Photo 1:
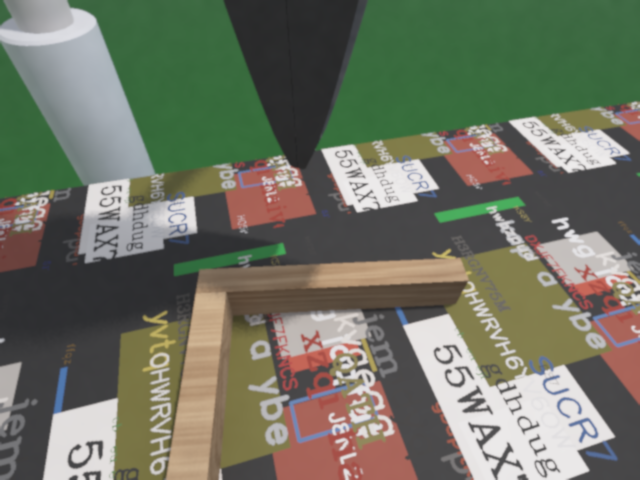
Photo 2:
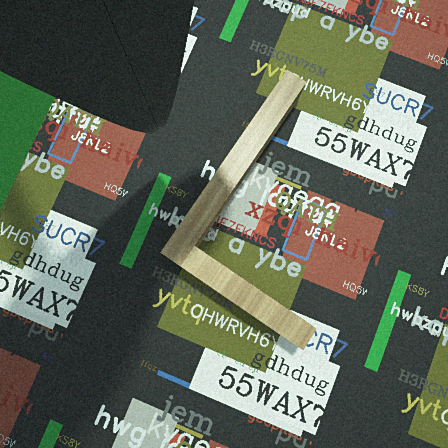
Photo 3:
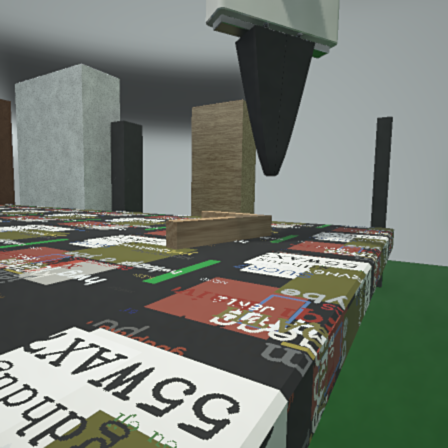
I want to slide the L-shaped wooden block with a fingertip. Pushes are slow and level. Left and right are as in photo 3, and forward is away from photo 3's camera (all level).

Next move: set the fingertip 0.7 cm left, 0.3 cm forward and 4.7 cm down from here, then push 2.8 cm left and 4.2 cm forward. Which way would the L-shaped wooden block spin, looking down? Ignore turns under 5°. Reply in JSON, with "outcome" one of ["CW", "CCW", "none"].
{"outcome": "none"}
